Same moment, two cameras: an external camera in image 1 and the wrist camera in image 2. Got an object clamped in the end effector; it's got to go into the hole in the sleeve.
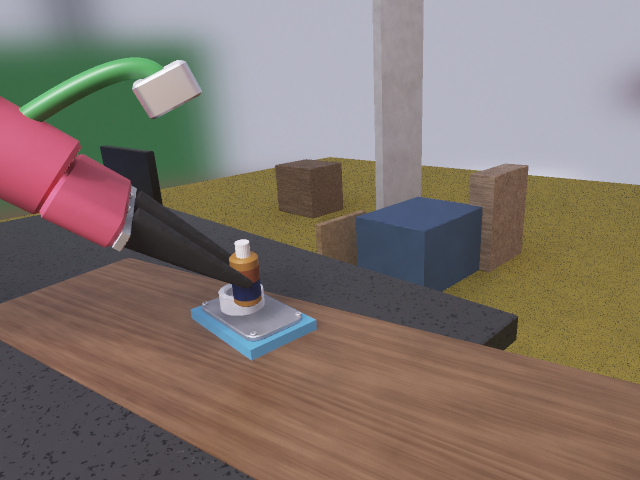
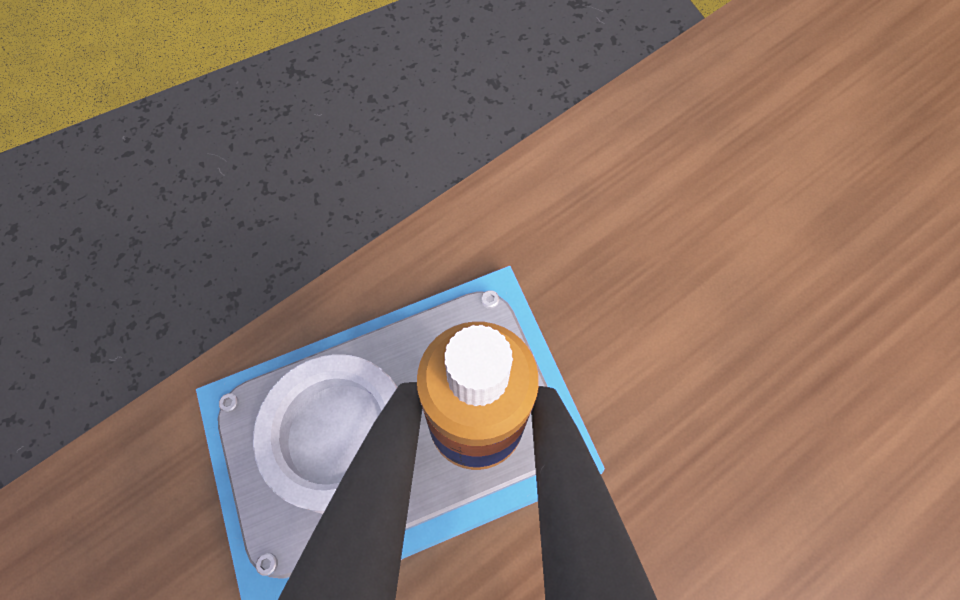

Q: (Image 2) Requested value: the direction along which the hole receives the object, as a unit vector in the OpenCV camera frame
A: [0.07, 0.39, 0.92]
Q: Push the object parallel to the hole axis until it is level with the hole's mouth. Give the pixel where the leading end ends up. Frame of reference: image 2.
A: (478, 427)
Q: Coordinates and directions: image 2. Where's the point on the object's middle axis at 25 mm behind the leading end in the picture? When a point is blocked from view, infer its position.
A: (477, 399)
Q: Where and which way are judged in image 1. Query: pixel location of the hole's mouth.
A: (240, 289)
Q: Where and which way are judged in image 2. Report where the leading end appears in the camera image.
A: (476, 423)
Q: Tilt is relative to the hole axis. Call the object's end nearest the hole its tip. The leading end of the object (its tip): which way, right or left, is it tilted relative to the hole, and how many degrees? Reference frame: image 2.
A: Left, 5°
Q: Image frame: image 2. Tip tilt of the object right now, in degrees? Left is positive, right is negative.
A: +5°
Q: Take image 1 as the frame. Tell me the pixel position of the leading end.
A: (248, 301)
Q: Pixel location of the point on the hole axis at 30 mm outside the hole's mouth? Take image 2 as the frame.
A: (290, 401)
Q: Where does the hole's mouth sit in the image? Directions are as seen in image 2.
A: (329, 428)
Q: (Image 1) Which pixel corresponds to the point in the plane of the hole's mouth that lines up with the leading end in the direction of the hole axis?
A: (248, 306)
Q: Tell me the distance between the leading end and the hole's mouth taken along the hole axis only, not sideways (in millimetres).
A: 5.3
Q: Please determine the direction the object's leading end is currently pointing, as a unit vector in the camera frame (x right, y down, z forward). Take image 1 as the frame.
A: [0.03, 0.92, 0.40]
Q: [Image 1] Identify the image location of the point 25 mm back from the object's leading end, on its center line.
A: (245, 275)
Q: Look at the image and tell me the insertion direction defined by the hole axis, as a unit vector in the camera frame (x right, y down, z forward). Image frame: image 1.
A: [0.06, 0.95, 0.31]
